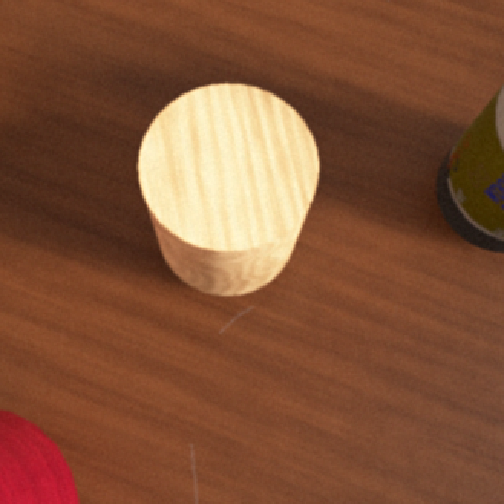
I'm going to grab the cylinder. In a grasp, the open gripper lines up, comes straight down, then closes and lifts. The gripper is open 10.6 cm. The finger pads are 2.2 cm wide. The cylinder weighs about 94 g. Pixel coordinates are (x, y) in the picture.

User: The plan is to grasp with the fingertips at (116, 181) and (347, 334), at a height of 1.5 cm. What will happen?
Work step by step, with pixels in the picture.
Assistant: Way in: clear.
The fingers overlap it by 4.9 cm from their tips.
Width at the pads: 5.6 cm
Once gripped, the pads press on it head-on.
Weight: about 94 g
Center of mass: (227, 201), 1.3 cm horizontally from the middle of where it's gripped
The pads can hold that.
Answer: It's held firmly, and lifts cleanly.
